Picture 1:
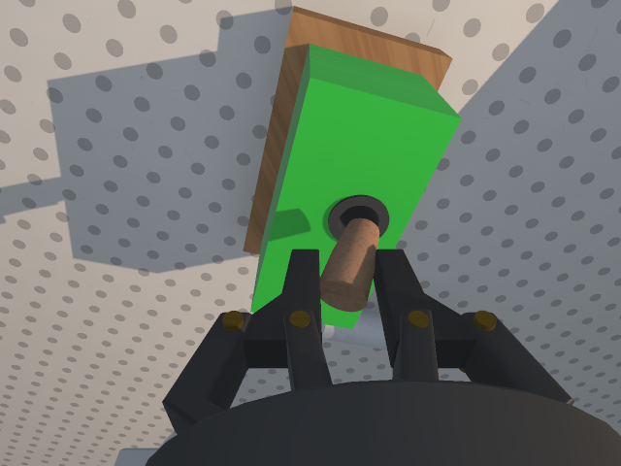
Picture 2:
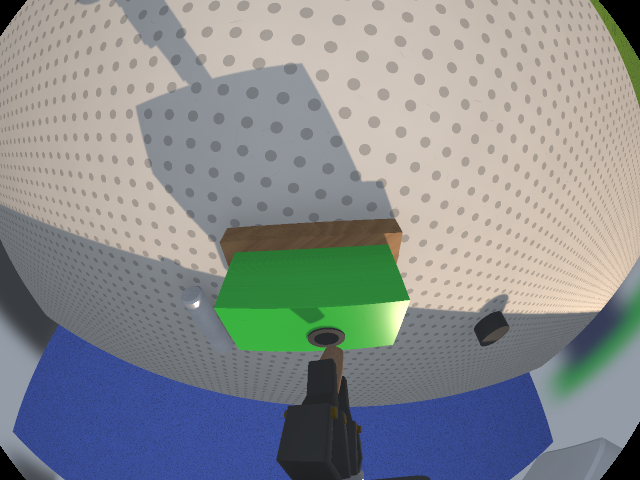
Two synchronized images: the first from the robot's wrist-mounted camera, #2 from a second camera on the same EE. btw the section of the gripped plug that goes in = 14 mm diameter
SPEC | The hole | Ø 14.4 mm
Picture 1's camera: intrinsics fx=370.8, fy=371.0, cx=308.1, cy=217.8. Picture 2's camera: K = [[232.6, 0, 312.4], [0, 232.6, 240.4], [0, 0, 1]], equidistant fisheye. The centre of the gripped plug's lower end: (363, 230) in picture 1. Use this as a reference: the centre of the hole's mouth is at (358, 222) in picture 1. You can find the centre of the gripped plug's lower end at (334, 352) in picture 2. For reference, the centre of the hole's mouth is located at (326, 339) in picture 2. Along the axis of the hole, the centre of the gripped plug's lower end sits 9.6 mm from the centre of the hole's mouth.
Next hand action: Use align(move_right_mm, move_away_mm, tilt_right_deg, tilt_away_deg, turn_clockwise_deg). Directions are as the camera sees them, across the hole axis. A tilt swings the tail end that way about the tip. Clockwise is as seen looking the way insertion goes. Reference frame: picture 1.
align(-1.0, 3.8, 21, -5, 0)
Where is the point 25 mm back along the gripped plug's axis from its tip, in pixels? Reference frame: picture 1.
(342, 291)
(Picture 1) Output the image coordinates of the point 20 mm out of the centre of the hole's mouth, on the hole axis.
(365, 260)
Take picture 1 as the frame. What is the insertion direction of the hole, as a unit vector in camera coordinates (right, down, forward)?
[0.00, -0.58, 0.81]
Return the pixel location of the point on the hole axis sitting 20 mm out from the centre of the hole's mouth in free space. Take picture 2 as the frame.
(327, 370)
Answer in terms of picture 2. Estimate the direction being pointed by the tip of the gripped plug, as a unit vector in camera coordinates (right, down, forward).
[0.26, -0.33, 0.91]
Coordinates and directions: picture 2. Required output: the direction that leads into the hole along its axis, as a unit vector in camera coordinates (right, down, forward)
[0.00, -0.59, 0.81]
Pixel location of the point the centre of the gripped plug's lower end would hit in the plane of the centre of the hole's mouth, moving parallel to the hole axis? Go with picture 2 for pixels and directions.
(333, 338)
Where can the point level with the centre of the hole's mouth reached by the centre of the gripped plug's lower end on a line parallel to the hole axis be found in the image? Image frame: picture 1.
(360, 213)
